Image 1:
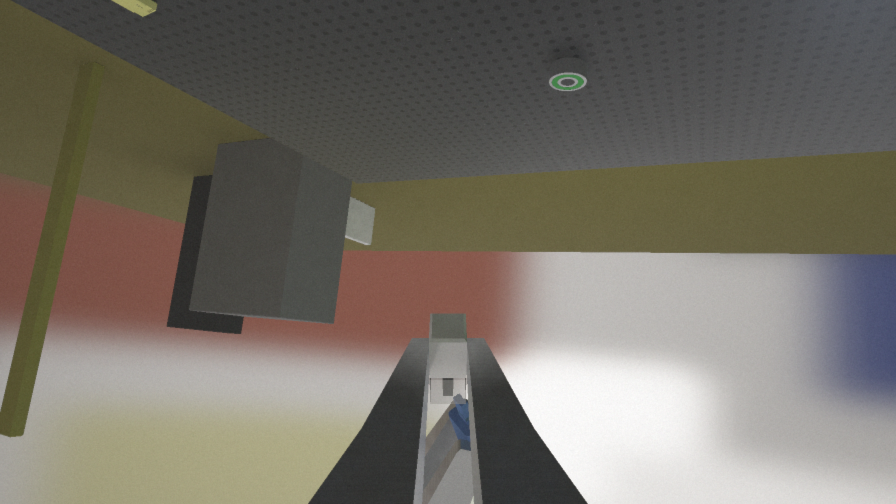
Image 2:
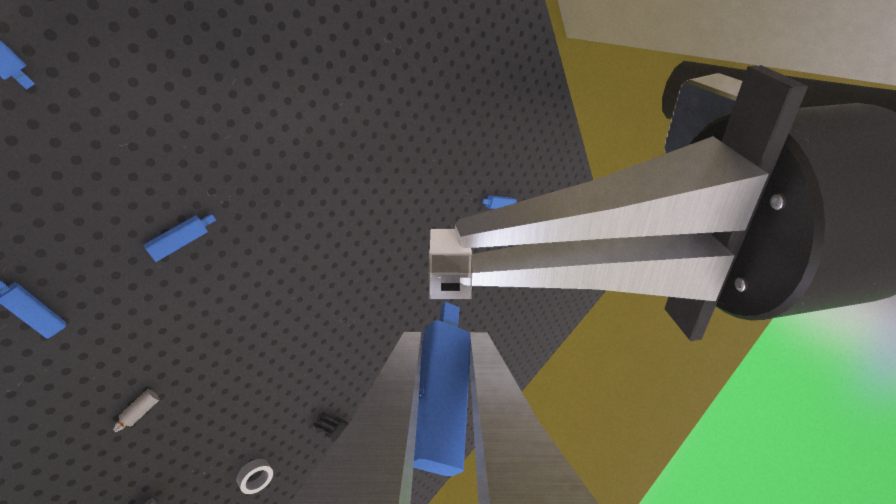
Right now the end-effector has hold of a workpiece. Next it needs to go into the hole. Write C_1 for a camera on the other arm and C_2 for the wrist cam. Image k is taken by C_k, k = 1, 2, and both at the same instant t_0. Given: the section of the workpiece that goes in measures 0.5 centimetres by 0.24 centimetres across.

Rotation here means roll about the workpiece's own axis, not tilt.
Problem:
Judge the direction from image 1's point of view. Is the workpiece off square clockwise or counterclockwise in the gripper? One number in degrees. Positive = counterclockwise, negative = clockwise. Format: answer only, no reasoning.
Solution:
31

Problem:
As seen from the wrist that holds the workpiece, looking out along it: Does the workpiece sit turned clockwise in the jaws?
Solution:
yes

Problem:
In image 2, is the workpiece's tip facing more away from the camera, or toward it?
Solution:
away

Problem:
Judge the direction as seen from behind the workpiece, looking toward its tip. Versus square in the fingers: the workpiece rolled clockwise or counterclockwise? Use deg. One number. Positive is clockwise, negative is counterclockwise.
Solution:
31

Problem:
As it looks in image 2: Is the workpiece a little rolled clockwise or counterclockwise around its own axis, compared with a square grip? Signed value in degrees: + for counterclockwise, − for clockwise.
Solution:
-31
